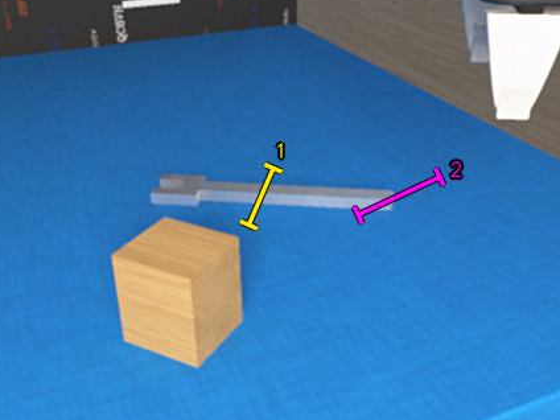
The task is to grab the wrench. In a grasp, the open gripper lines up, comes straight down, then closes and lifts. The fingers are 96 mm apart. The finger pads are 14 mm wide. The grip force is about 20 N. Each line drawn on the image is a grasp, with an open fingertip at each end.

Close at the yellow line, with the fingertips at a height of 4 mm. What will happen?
It's held firmly, and lifts cleanly.
